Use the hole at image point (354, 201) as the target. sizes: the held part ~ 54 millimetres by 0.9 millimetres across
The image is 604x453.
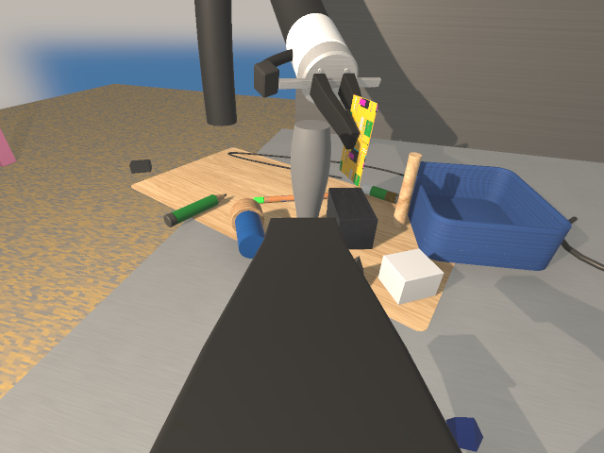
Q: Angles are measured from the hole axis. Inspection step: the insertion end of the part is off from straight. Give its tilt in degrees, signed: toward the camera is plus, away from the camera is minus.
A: 6°

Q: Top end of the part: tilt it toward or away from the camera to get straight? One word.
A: toward

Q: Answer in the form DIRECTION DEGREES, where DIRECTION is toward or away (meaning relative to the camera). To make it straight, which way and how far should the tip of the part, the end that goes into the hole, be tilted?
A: away 6

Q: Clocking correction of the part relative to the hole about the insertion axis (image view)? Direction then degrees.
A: CW 11 deg

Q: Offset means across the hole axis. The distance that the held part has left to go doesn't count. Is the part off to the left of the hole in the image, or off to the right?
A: It's off to the left.

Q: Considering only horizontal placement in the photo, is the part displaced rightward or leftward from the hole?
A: It's displaced leftward.

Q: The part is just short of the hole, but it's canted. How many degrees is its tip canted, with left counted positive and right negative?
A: +4°

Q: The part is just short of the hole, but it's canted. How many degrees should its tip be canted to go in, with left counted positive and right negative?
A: -4°

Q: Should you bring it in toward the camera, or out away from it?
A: In toward the camera

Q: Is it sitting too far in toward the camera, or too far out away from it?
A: Too far out away from it

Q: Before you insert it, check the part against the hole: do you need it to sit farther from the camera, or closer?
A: Closer
